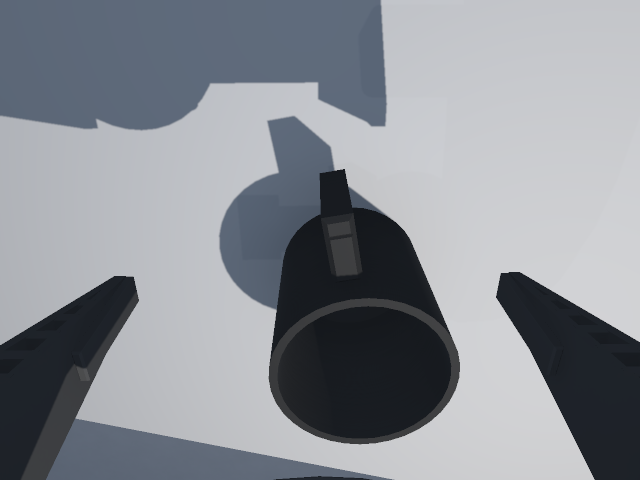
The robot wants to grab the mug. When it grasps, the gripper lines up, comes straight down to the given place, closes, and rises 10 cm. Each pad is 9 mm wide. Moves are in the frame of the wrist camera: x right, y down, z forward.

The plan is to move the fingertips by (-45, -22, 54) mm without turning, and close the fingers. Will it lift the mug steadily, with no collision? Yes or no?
No

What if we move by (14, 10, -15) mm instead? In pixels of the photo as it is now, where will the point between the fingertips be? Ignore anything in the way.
(369, 328)

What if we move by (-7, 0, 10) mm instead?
(295, 283)

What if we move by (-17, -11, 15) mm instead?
(268, 248)

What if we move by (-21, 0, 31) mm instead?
(261, 278)
